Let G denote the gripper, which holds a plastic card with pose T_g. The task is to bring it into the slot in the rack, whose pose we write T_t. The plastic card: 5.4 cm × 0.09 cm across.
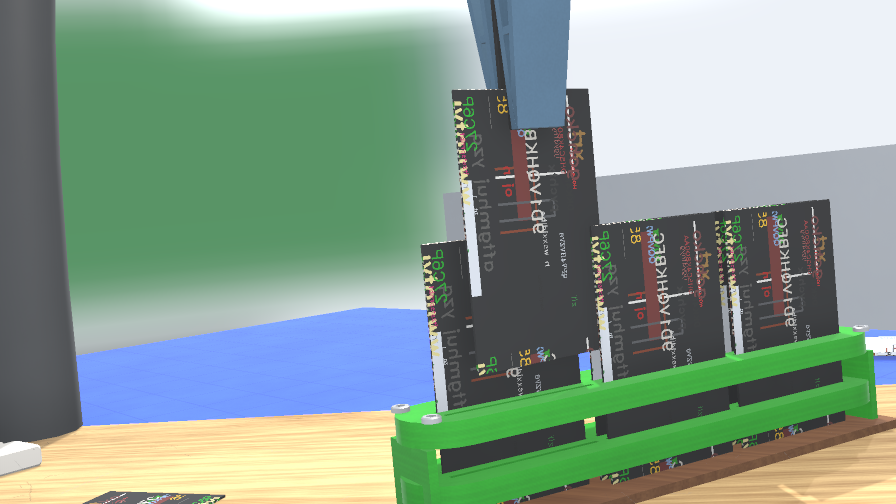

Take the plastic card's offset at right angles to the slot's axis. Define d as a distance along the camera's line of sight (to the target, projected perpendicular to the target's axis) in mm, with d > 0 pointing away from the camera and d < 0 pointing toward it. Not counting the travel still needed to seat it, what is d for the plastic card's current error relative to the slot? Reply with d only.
4.6

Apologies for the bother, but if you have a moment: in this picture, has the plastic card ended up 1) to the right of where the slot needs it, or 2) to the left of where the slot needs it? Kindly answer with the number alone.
1

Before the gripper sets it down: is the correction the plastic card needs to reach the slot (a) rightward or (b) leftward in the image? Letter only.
b
